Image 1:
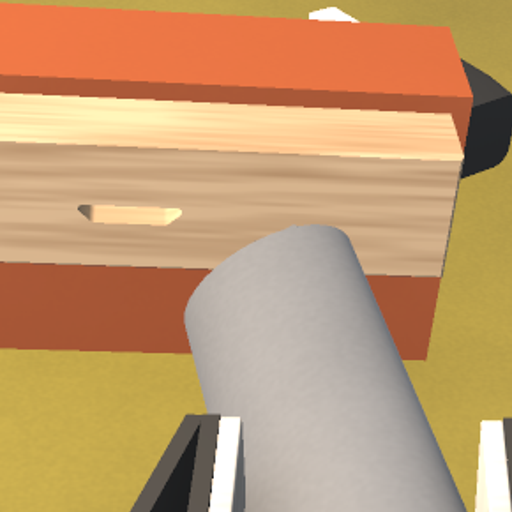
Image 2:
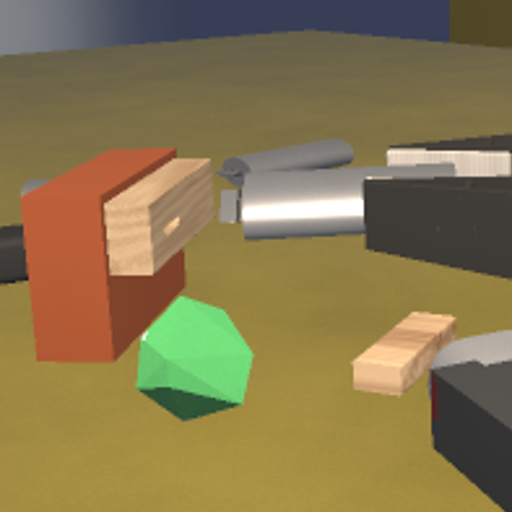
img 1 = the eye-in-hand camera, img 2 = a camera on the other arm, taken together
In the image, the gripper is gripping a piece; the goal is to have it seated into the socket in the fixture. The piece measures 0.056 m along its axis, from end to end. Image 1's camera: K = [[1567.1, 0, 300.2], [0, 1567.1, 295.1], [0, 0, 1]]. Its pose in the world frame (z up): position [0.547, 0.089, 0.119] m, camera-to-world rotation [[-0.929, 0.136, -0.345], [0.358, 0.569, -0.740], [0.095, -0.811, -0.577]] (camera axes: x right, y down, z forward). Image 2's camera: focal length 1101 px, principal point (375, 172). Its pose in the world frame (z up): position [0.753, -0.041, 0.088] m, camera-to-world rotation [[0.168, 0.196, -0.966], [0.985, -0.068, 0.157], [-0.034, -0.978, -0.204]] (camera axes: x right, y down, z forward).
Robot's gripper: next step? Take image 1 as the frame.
Swing the piece's rear end 8° left, pivoting on its tip. Turn it 35° clockwise, as seen from its rear end. Move the piece 13 mm left. Then guide it straight in.
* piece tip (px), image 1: (256, 252)
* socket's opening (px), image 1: (129, 215)
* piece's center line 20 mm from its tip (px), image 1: (296, 368)
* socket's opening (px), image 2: (171, 226)
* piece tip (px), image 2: (220, 207)
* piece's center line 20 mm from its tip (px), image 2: (304, 203)
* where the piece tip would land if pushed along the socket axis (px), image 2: (188, 207)
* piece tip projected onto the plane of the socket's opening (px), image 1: (252, 211)
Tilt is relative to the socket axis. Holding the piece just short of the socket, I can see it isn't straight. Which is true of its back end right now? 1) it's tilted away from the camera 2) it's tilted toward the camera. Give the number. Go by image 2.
1
